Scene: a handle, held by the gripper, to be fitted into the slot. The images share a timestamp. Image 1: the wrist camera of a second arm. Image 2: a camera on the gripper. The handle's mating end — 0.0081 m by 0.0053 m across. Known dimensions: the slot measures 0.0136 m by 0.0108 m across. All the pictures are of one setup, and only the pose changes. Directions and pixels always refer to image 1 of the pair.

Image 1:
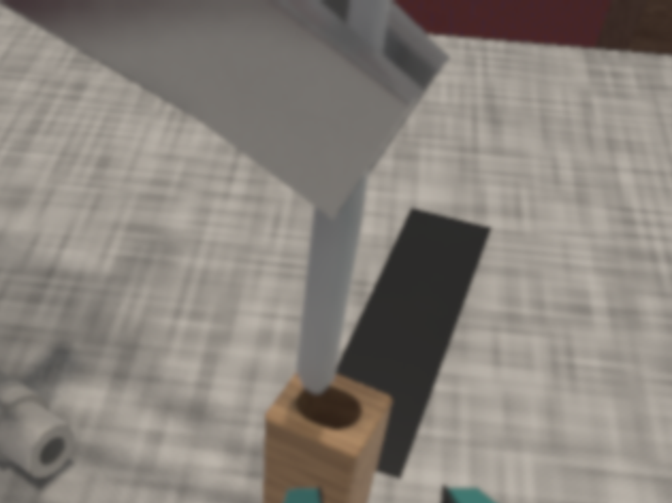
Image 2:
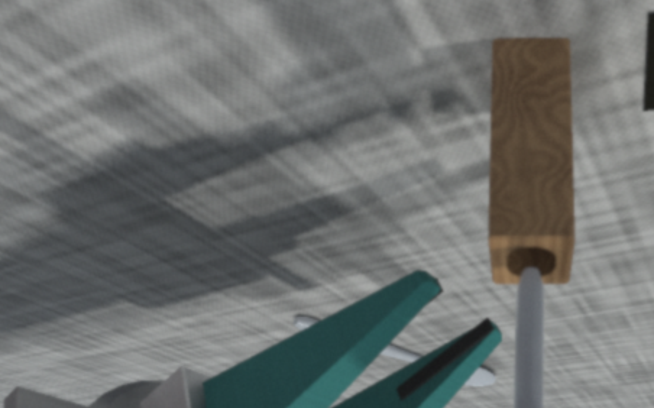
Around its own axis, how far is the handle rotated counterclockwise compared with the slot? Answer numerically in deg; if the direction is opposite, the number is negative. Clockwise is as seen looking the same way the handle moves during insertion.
-10
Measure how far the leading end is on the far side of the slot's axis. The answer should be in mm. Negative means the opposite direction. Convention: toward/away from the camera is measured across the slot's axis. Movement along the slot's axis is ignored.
1.2
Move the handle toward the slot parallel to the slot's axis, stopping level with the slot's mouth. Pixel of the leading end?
(311, 400)

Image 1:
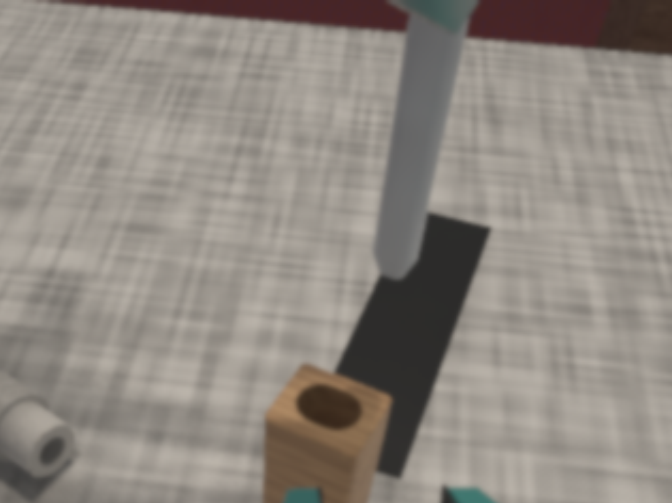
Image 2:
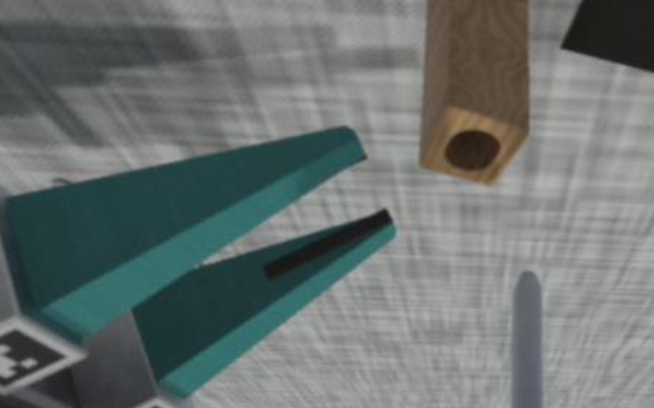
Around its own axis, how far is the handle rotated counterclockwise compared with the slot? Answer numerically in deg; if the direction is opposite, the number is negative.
3
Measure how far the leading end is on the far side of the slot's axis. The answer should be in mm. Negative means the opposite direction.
12.4
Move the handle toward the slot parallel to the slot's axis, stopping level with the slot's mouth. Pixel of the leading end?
(373, 367)
